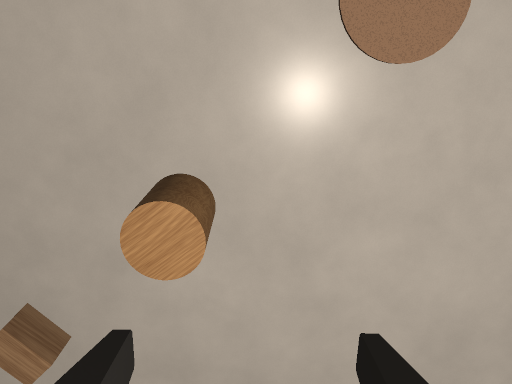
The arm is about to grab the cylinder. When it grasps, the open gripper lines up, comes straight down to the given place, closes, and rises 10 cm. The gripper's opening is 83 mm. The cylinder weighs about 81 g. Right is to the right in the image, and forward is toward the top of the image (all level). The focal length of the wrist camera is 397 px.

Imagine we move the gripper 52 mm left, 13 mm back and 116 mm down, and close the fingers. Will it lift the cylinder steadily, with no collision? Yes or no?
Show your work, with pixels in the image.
Open fingertips: (105, 248) and (232, 250)
Their height above the table: 44 mm
Way in: clear.
The fingers overlap it by 23 mm from their tips.
Width at the pads: 49 mm
Once gripped, the pads press on it about 10° from head-on.
Weight: about 81 g
Center of mass: (173, 221), 16 mm horizontally from the middle of where it's gripped
The pads can hold that.
Answer: Yes

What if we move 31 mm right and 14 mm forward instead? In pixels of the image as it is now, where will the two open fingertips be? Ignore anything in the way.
(215, 314) and (444, 318)

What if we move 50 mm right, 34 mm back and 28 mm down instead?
(266, 369) and (445, 371)

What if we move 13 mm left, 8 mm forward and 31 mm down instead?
(121, 284) and (310, 287)

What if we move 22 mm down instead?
(148, 312) and (344, 315)
